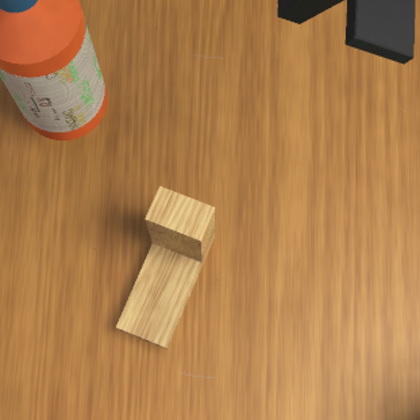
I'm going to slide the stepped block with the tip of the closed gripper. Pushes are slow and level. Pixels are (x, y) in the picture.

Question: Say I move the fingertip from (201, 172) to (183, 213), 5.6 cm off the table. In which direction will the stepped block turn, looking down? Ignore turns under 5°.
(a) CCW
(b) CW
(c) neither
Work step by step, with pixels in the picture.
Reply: In the picture, it goes mostly down.
The center of mass is at (175, 249). Projected to the push's height, it's at (173, 237).
The push's line passes through the center of mass.
Pushing down, through the center of mass, slides it with almost no turn.
Answer: c
